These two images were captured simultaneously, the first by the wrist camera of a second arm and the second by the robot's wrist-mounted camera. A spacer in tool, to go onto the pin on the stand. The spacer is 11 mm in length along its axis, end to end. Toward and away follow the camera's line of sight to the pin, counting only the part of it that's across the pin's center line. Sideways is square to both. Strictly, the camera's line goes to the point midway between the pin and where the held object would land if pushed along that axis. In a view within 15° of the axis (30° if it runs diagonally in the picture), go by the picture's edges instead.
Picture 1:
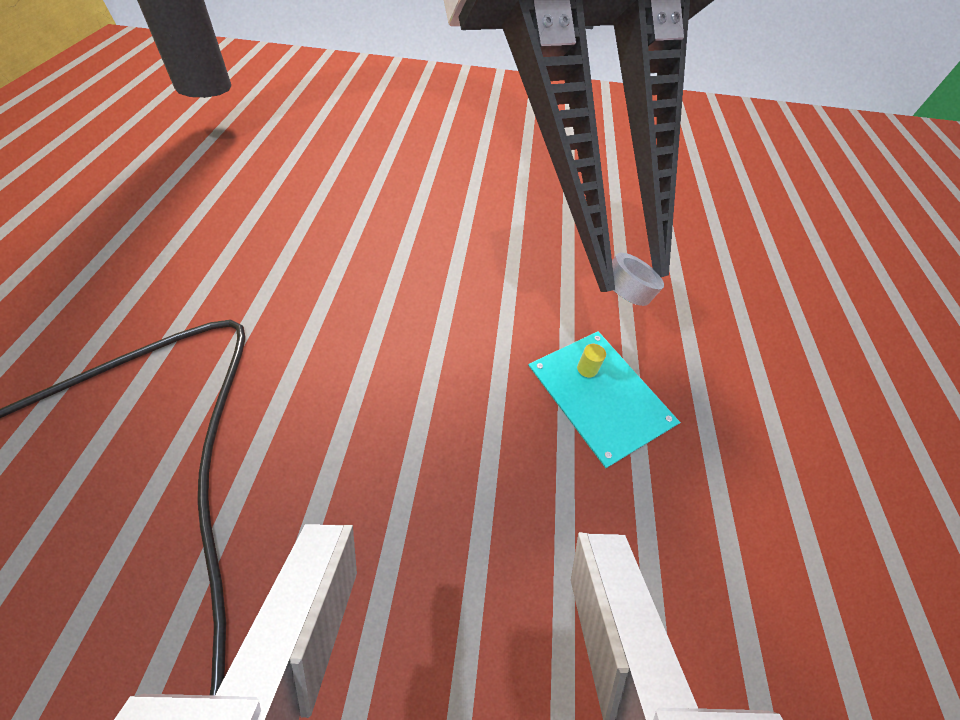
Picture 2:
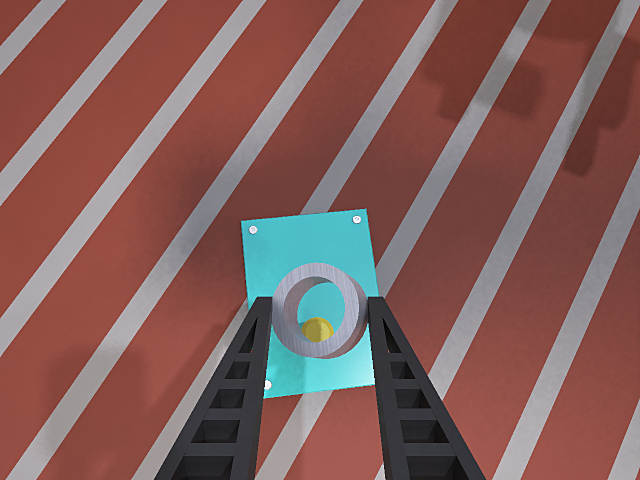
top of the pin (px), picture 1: (596, 350)
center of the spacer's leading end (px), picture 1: (626, 287)
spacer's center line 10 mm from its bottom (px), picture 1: (638, 272)
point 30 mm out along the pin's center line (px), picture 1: (610, 320)
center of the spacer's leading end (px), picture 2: (326, 313)
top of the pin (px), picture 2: (317, 333)
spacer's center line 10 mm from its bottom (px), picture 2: (314, 309)
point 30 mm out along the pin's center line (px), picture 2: (321, 323)
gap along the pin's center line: 56.4 mm
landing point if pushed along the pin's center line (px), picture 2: (317, 333)
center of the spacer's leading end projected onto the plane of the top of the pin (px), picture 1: (596, 350)

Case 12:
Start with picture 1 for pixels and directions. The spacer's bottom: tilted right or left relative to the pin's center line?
left

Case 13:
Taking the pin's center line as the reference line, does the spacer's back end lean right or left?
right

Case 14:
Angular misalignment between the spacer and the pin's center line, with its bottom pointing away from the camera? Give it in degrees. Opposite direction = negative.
-19.6

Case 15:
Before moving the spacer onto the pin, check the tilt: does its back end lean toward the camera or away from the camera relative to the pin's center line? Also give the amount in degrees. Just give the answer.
away, 19.6 deg
